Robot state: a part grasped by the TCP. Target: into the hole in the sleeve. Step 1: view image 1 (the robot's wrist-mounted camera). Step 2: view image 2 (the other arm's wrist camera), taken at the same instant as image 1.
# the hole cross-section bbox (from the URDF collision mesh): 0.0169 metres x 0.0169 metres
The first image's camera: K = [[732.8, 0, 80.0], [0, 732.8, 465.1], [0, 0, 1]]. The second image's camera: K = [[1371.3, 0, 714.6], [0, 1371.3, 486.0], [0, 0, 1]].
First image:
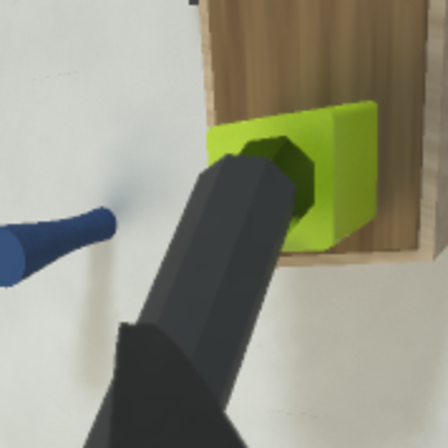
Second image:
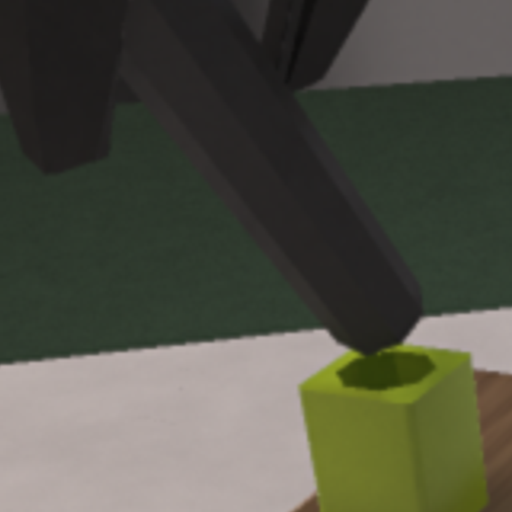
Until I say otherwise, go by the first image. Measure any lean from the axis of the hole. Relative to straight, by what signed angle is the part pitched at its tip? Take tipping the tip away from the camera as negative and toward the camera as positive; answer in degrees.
+9°
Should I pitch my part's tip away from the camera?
Yes.
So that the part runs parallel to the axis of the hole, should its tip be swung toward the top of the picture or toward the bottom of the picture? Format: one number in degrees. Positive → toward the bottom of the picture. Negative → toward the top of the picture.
34
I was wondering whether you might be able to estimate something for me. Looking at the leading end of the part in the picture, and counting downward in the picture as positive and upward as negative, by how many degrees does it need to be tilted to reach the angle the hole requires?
+34°
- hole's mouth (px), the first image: (268,187)
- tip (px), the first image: (246,195)
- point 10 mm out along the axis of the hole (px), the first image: (248,195)
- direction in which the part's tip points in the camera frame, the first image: [0.36, -0.85, 0.38]
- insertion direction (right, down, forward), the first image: [0.54, -0.41, 0.73]
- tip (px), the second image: (378,313)
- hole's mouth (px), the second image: (386,370)
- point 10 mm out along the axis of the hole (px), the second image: (378,318)
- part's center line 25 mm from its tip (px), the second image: (314,226)
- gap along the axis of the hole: 11 mm
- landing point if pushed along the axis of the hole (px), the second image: (386,369)
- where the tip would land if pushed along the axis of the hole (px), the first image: (268,187)
